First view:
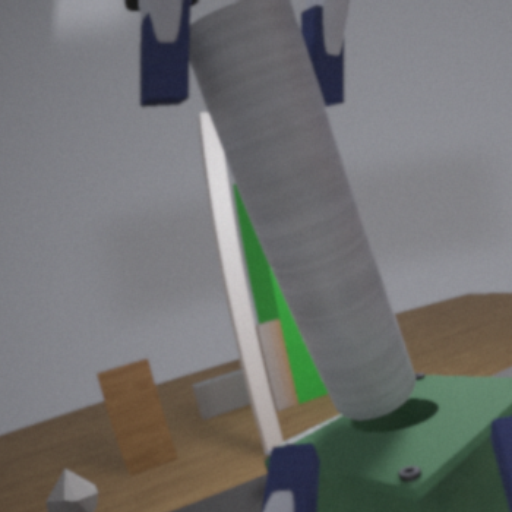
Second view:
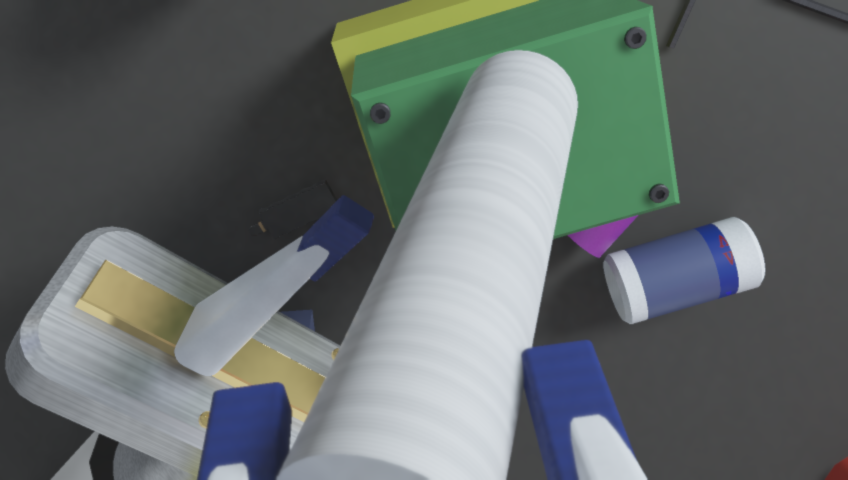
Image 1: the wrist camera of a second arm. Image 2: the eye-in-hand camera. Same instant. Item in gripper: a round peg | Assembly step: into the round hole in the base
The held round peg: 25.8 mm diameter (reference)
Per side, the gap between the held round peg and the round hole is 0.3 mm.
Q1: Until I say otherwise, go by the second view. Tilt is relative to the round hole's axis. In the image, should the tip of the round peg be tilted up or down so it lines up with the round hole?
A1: down
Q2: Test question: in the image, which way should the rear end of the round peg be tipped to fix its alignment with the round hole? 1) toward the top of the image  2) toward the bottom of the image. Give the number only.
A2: 1
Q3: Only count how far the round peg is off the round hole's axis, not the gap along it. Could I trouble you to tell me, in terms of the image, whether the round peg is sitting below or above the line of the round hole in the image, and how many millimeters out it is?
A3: Above, 7.3 mm
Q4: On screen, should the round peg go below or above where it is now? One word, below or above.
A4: below
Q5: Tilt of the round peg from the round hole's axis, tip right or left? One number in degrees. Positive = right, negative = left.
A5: +18
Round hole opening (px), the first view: [394, 414]
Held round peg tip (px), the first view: [374, 389]
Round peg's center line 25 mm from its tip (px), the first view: [346, 319]
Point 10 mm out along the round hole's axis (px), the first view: [388, 381]
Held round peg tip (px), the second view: [520, 104]
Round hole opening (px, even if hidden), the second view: [515, 127]
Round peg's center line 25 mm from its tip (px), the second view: [501, 159]
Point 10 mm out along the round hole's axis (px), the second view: [523, 139]
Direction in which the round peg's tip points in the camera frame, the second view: [0.25, -0.59, 0.77]
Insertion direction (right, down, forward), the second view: [-0.06, -0.42, 0.91]
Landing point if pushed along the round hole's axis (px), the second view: [514, 97]
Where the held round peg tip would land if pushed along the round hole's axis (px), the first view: [378, 410]
